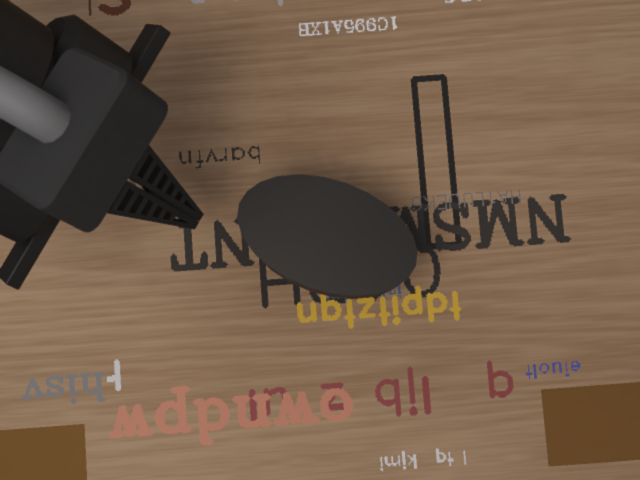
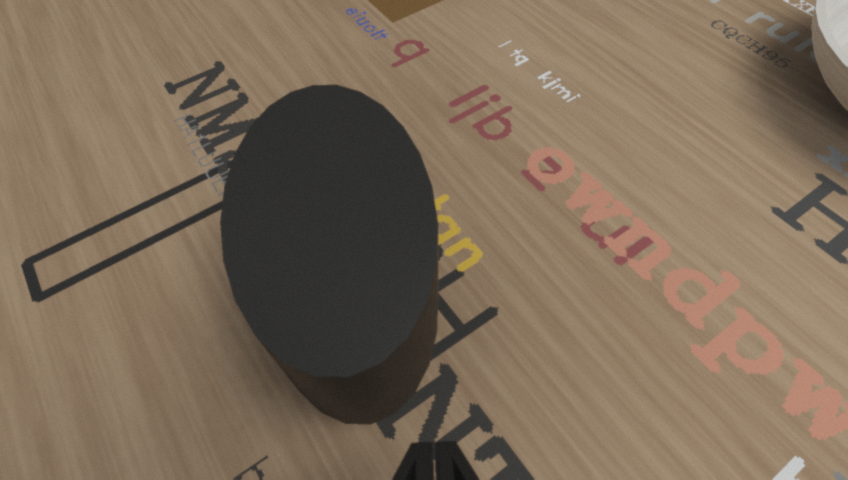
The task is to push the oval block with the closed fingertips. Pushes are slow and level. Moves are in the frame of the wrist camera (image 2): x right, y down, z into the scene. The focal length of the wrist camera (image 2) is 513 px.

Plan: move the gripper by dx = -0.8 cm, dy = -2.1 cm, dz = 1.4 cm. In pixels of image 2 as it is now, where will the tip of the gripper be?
(395, 329)

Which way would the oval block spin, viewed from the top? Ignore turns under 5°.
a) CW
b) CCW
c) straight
c
